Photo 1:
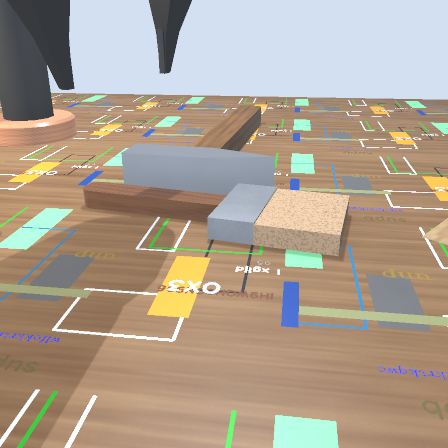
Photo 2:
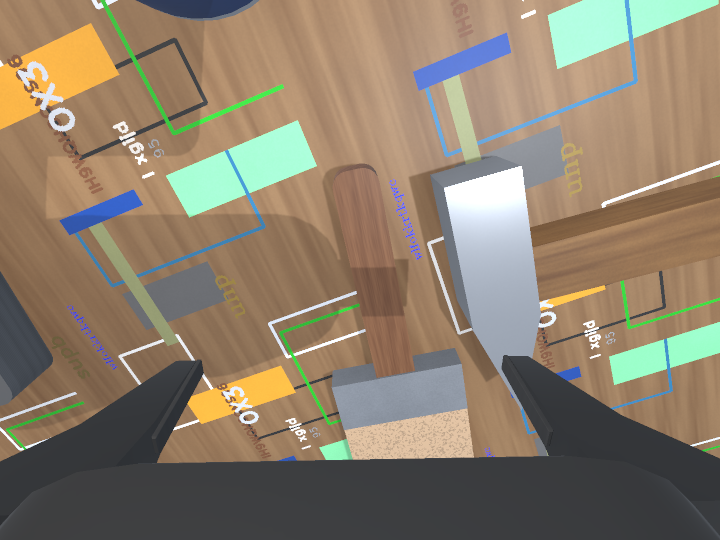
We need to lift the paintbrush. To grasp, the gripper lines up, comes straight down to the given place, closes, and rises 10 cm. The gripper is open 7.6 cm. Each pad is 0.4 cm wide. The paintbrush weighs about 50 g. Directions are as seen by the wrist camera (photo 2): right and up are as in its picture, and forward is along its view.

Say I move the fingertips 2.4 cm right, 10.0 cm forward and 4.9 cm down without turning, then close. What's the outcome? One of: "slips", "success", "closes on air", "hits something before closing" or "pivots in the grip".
success

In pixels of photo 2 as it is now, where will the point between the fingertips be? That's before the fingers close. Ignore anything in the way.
[404, 417]
